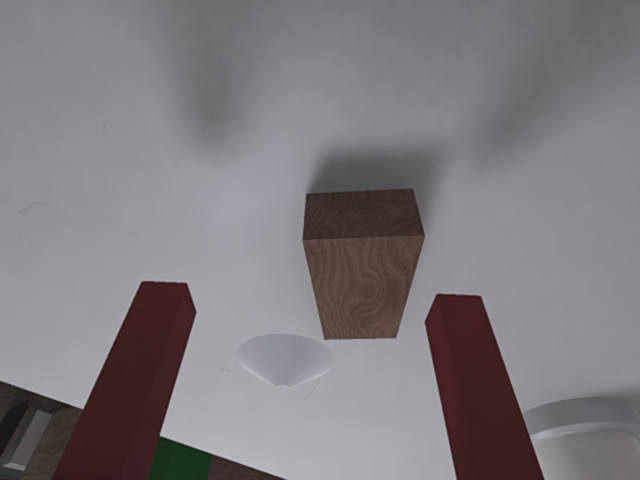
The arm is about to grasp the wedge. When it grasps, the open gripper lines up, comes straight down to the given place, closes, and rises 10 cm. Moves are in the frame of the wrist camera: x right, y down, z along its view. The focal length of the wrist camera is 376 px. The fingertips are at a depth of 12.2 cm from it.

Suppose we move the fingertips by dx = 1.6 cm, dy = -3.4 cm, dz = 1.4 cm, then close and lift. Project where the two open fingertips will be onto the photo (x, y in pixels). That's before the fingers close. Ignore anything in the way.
(251, 197) and (462, 206)

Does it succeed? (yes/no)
yes

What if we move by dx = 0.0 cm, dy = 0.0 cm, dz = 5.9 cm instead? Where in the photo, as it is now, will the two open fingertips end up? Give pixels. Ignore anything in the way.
(234, 277) and (394, 284)
